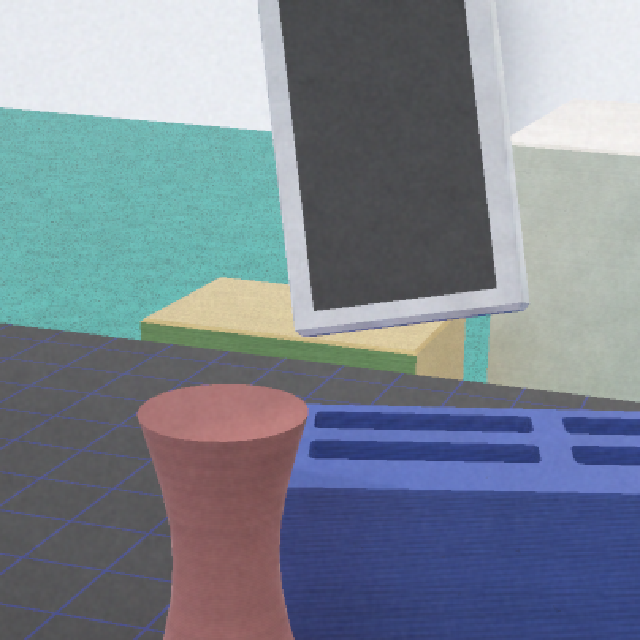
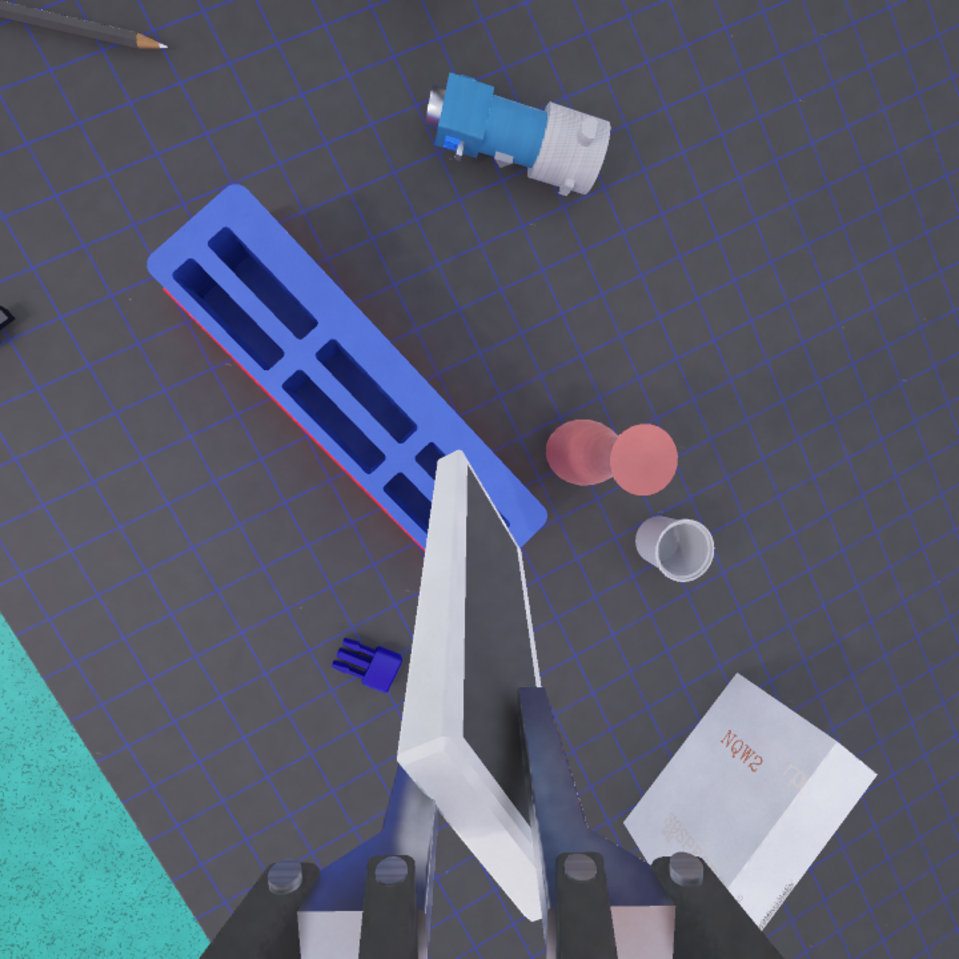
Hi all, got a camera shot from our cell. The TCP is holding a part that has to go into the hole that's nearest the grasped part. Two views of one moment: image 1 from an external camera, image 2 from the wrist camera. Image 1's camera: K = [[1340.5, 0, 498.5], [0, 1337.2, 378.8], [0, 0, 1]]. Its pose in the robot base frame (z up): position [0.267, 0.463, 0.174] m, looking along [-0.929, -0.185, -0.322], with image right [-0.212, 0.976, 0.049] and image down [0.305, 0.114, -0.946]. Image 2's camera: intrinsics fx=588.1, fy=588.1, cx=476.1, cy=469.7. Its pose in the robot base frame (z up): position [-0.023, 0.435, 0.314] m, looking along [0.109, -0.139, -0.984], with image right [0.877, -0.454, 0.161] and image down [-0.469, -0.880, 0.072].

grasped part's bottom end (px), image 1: (412, 323)
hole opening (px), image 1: (425, 451)
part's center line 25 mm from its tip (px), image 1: (399, 209)
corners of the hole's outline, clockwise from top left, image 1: (311, 439), (537, 444), (542, 463), (307, 458)
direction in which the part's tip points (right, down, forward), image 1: [0.11, 0.99, 0.00]
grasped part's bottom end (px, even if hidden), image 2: (480, 506)
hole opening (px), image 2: (463, 491)
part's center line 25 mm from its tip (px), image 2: (481, 539)
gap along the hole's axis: 29.9 mm
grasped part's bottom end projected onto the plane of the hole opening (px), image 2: (469, 497)
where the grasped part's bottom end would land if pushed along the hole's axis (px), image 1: (408, 451)

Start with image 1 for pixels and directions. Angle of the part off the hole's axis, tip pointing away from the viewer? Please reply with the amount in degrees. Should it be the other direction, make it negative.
-19

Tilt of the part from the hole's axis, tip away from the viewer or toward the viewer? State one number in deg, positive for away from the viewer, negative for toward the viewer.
-19

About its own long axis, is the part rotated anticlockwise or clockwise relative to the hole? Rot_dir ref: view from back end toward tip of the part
clockwise

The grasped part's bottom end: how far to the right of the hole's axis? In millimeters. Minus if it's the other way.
-3.7

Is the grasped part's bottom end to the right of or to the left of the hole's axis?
left

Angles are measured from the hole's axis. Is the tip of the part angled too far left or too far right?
Too far right

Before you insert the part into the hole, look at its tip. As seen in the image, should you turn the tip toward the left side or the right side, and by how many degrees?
The left side, 8 degrees

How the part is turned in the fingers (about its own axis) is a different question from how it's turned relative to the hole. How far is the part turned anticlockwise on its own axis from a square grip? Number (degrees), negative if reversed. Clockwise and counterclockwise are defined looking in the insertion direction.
28

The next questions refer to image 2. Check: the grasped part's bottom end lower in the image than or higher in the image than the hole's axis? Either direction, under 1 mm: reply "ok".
lower

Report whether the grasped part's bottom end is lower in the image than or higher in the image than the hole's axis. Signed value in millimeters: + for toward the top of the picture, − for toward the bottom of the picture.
-2.6
